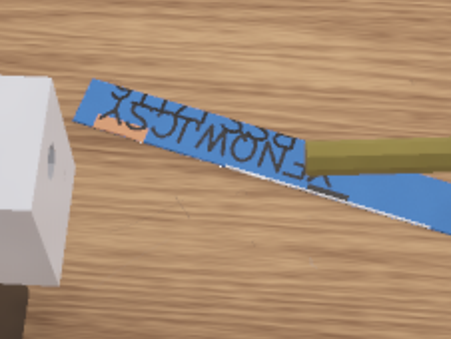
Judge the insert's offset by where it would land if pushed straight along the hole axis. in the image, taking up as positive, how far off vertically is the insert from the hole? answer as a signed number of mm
+3.2 mm

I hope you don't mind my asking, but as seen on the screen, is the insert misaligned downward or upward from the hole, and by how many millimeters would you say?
Upward, 3.2 mm

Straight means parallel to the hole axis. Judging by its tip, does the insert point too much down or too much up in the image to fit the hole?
down

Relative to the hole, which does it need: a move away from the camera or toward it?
away
